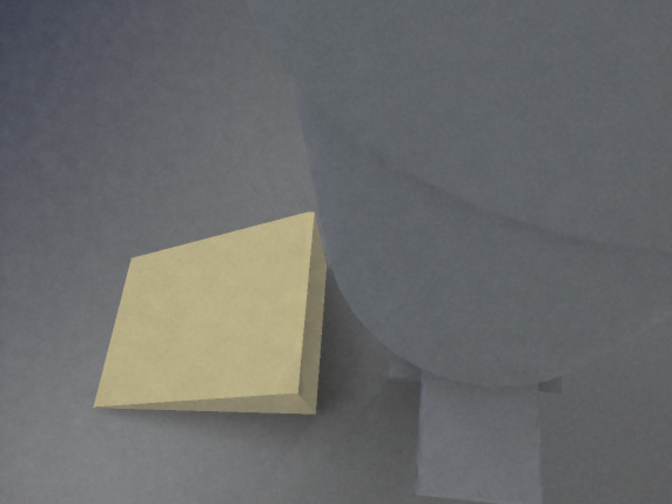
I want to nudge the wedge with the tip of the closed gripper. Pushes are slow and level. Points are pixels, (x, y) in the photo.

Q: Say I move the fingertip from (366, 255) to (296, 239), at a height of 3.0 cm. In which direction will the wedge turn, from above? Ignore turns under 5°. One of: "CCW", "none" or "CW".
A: CCW
